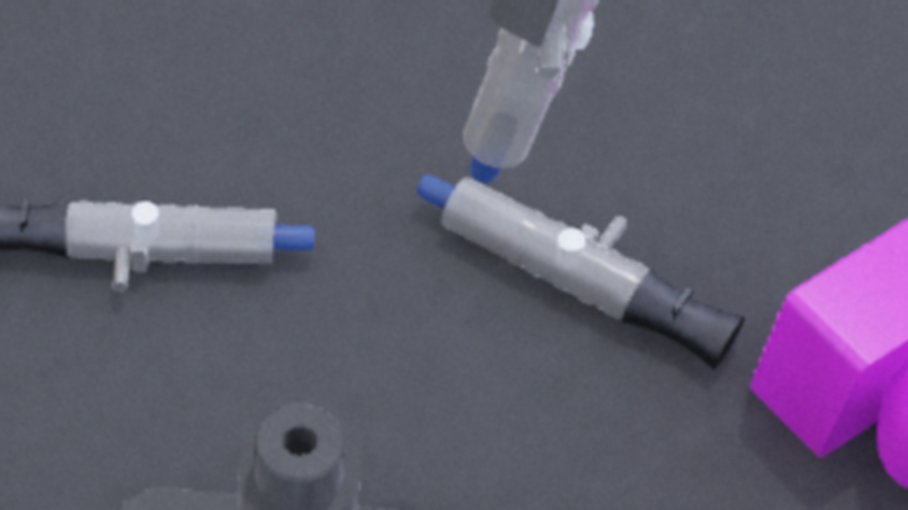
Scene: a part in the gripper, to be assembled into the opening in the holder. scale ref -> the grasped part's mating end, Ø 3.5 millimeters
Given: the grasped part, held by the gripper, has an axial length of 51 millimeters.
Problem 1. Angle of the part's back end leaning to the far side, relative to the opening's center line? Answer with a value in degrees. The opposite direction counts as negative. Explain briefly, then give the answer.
Tip at (482, 174)
10 mm back along its center line: (506, 117)
If it were straight, that would be at (490, 117)
The difference has a component of 1.9 px to the far side
At about 6.83 px/mm, that's 1.9 / 6.83 = 0.3 mm
Its back end leans asin(0.3 / 10) = 2° that way, so its tip points to the near side
Answer: 2

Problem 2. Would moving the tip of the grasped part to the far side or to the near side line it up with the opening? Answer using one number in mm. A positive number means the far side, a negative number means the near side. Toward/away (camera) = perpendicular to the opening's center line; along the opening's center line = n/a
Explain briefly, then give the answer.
Tip at (482, 174), opening at (299, 440)
Gap along the axis ≈ 10.9 mm
Pushed straight in, it lands at (473, 232)
Its miss has a component of 220.8 px to the far side
Scale that way ≈ 6.88 px/mm
Offset = 220.8 / 6.88 = 32.1 mm
Answer: -32.1
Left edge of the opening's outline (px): (282, 439)
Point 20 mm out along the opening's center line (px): (302, 342)
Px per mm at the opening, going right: 8.5
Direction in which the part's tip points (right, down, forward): [-0.12, 0.45, 0.89]
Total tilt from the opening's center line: 10 degrees
